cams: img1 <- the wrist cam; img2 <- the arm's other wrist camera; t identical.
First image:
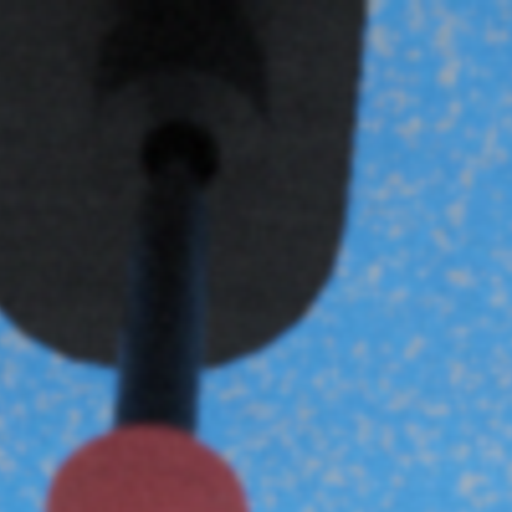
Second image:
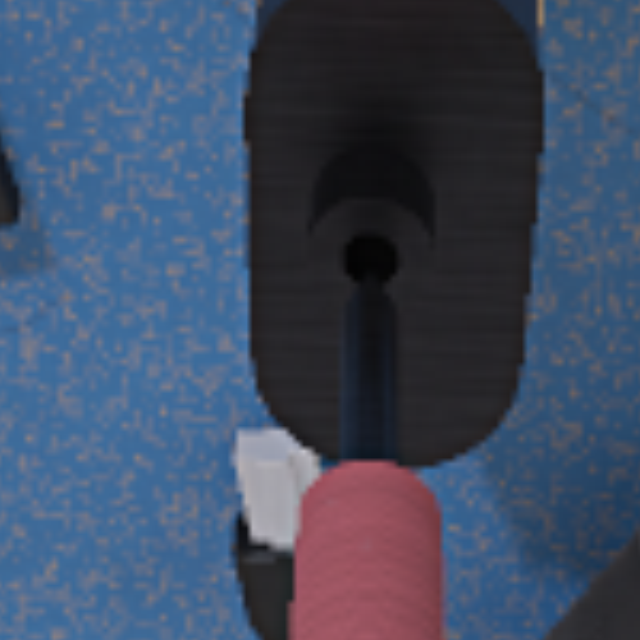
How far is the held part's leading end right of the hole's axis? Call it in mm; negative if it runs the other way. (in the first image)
-0.1

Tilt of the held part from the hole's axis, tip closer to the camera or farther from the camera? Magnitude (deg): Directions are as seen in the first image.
0 degrees

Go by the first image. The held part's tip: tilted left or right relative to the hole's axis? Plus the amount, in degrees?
1 degree right

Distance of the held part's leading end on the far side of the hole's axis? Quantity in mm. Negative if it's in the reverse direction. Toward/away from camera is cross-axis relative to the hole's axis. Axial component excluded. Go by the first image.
-0.6

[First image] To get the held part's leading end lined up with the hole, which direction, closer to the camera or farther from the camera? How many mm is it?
0.6 mm farther
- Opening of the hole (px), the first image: x=179, y=158
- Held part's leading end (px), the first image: x=178, y=159
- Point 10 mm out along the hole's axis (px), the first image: x=176, y=248
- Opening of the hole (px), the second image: x=370, y=260
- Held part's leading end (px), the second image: x=370, y=274
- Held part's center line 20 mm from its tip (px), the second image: x=370, y=408
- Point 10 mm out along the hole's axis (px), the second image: x=366, y=323
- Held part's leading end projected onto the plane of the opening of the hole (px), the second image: x=371, y=266
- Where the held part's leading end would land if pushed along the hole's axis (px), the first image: x=178, y=148

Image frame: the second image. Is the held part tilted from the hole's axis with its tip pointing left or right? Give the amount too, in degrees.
1 degree left

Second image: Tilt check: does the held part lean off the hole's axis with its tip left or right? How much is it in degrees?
1 degree left

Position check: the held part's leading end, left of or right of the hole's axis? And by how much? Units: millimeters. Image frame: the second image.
0.1 mm right
